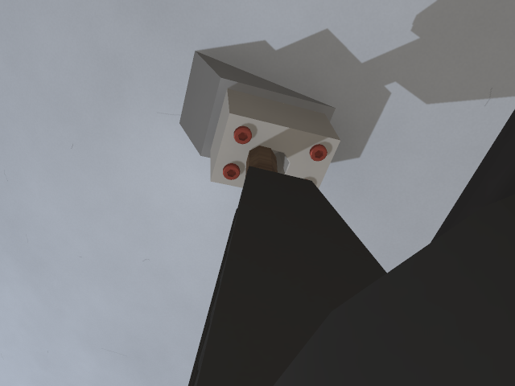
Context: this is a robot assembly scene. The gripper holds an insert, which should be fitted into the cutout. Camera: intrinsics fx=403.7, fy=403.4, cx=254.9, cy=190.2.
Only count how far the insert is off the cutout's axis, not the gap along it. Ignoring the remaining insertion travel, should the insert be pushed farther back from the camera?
Yes.
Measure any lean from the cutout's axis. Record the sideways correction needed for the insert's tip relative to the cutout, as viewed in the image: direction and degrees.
Left, 5°
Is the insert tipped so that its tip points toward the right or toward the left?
Its tip points toward the right.
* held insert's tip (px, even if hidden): (261, 158)
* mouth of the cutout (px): (272, 165)
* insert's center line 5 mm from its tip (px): (261, 165)
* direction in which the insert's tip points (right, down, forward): [0.01, -0.52, 0.85]
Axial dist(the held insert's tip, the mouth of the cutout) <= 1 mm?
yes
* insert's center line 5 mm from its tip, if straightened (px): (263, 166)
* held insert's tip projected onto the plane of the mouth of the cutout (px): (261, 157)
